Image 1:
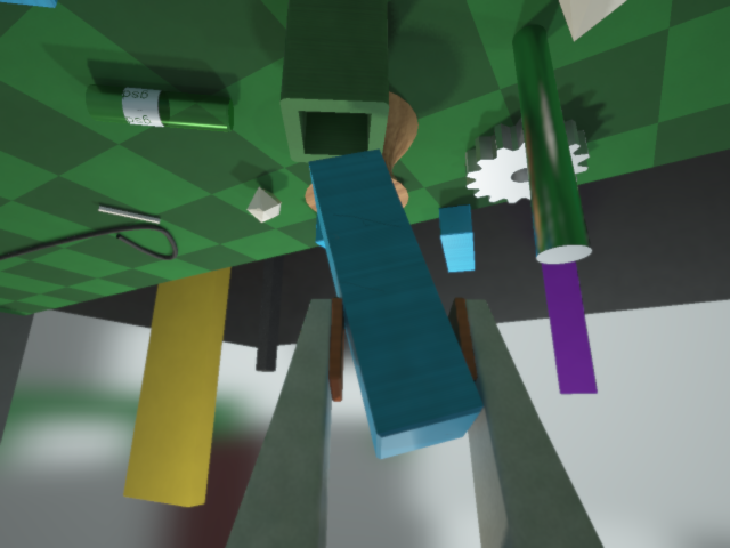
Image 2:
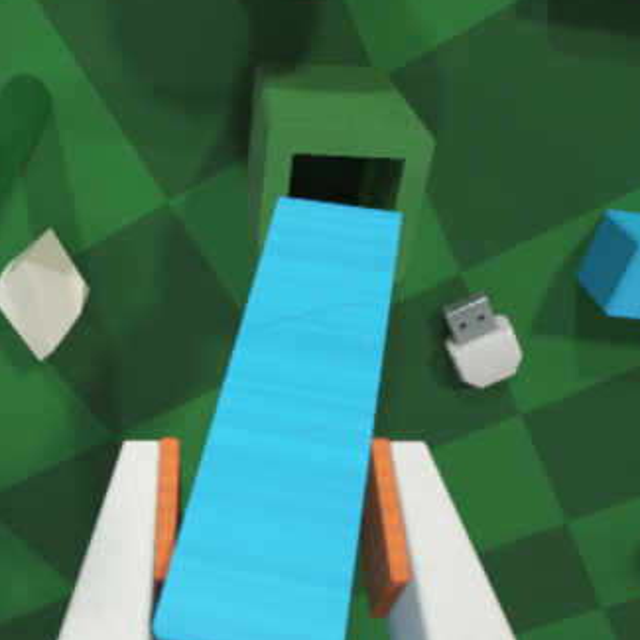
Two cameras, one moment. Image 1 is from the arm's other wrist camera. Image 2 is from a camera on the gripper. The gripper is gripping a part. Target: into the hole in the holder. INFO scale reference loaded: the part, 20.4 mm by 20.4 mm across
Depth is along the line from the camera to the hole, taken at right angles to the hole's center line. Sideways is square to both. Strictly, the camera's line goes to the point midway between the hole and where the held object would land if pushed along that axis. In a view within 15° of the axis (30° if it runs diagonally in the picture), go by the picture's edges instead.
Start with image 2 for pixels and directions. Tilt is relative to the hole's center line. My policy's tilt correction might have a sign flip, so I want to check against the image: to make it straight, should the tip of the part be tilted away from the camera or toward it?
The tip should be tilted away from the camera.
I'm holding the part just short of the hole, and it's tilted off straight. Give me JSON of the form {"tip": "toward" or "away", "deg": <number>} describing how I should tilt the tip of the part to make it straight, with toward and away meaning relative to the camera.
{"tip": "away", "deg": 10}
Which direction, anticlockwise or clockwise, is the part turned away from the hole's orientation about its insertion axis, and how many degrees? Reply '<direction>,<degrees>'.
anticlockwise,2
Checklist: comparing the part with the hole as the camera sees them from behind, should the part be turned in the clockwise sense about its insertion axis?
Yes
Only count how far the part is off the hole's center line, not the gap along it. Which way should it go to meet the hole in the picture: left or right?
Right
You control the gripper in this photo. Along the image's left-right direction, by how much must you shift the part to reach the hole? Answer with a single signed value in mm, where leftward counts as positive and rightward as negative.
-3.4 mm
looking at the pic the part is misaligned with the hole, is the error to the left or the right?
to the left
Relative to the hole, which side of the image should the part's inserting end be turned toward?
Left
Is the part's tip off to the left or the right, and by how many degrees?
The right, 19°
